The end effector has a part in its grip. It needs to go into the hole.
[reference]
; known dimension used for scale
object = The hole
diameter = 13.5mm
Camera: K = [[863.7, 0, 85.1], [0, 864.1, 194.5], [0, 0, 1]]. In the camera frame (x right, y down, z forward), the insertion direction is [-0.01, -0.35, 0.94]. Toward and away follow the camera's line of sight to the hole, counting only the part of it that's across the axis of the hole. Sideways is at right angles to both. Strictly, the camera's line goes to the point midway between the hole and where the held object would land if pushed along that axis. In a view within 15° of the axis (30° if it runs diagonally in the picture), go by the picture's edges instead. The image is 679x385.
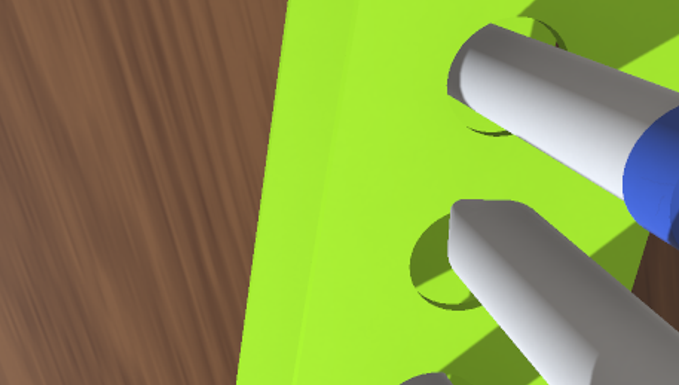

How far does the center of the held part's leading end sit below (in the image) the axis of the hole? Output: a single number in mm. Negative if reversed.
-3.8
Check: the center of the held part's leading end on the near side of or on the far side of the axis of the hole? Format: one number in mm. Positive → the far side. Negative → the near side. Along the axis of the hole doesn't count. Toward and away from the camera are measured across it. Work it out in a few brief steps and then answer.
Tip at (461, 209), hole at (466, 260)
Gap along the axis ≈ 6.6 mm
Pushed straight in, it lands at (437, 188)
Its miss has a component of 73.0 px to the near side
Scale that way ≈ 7.55 px/mm
Offset = 73.0 / 7.55 = 9.7 mm
Final answer: -9.7
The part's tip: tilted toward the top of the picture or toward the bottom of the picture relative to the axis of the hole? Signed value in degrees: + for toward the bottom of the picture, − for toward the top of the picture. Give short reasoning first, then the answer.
Tip at (461, 209)
30 mm back along its center line: (618, 366)
If it were straight, that would be at (623, 352)
The difference has a component of 14.1 px toward the bottom of the picture
At about 13.71 px/mm, that's 14.1 / 13.71 = 1.0 mm
Its back end leans asin(1.0 / 30) = 2° that way, so its tip points toward the top of the picture
Final answer: -2
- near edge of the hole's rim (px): (429, 226)
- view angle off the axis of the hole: 34°
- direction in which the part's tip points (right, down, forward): [0.00, -0.39, 0.92]
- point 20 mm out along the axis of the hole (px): (551, 346)
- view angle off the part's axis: 33°
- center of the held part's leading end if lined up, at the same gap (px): (490, 285)
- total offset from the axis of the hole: 10.4 mm
